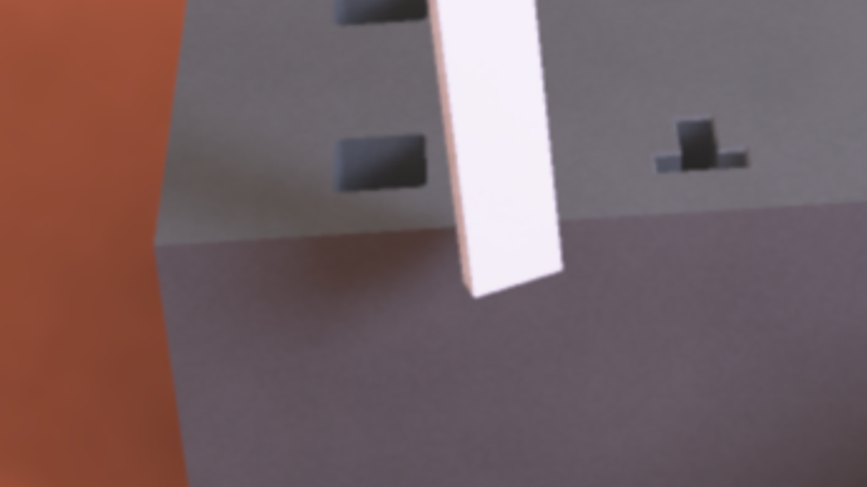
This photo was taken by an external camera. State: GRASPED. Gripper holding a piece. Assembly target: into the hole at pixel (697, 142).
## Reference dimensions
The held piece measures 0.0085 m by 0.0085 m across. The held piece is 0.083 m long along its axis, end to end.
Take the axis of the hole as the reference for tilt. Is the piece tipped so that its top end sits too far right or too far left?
left
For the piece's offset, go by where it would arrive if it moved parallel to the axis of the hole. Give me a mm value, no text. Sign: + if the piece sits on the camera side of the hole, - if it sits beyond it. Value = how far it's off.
19
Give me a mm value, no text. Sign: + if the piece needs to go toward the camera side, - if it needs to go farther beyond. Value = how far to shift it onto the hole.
-19
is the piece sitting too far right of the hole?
no
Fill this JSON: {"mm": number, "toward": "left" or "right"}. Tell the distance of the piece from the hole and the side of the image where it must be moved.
{"mm": 19, "toward": "right"}
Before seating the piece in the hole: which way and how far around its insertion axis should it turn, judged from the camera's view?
clockwise 19.7°
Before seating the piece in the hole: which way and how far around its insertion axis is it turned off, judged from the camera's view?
counterclockwise 19.7°
